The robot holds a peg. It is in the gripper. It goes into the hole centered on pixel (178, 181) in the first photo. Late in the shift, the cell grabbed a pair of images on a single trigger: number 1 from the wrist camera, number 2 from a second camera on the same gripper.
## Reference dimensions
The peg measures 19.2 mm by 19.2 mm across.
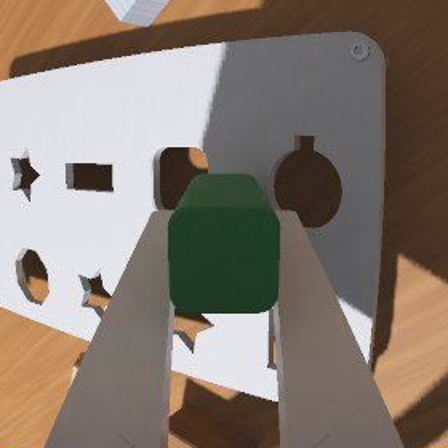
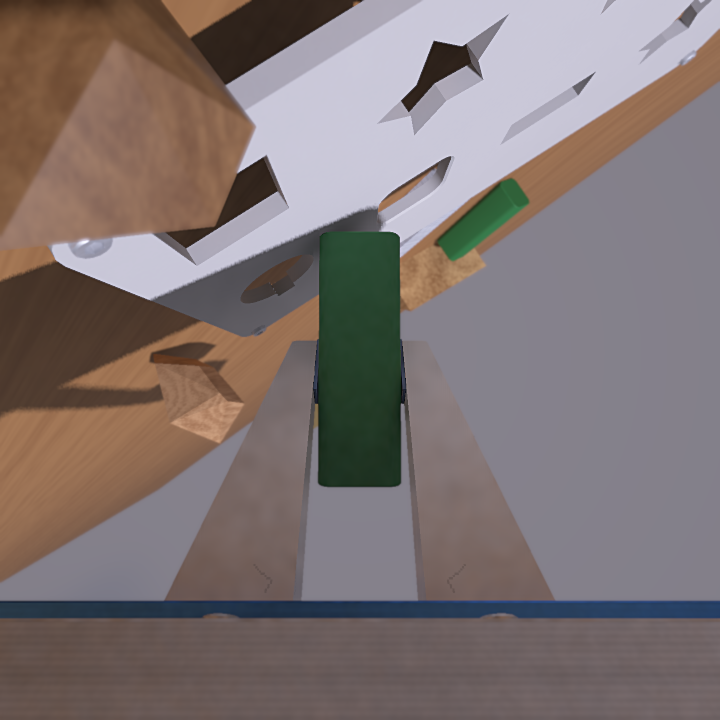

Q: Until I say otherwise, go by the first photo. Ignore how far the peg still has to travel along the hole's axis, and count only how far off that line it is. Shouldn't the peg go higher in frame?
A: Yes

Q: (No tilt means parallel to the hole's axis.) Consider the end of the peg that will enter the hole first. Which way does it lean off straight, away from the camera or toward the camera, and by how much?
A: Away from the camera, 32°

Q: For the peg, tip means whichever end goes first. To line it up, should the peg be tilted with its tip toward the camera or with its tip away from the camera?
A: Tilt it 32° with its tip toward the camera.

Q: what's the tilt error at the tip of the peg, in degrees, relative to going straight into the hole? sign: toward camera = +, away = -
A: -32°

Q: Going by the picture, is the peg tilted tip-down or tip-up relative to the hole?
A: tip-up

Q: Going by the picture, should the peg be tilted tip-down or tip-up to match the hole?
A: tip-down

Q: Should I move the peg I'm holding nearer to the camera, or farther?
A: I should move it farther.

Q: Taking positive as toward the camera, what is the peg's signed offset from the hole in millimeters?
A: +18.6 mm
